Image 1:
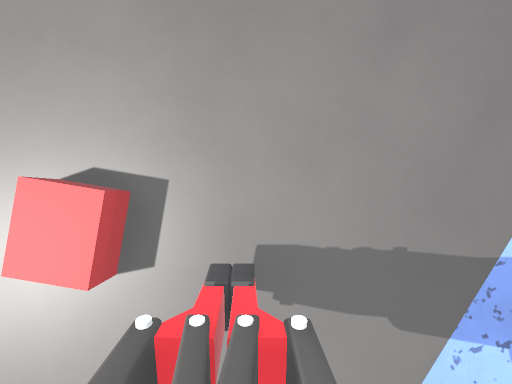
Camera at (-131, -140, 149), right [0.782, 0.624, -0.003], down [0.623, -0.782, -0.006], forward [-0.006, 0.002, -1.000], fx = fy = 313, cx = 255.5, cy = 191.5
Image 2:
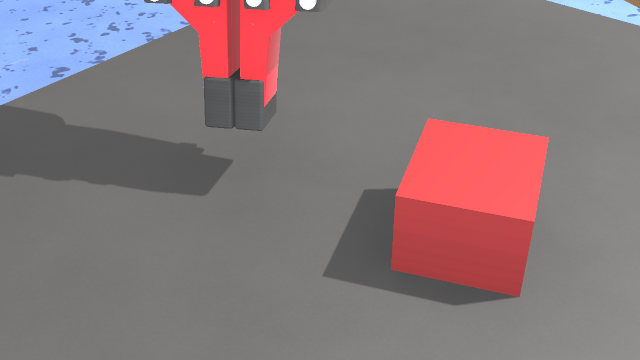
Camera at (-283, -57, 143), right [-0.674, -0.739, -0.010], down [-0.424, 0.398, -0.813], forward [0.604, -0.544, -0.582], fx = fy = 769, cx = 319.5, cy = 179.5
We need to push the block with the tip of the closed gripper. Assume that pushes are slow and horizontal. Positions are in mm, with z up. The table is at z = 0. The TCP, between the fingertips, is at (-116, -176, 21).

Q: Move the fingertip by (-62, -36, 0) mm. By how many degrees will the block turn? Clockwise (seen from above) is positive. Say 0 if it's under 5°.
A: 21
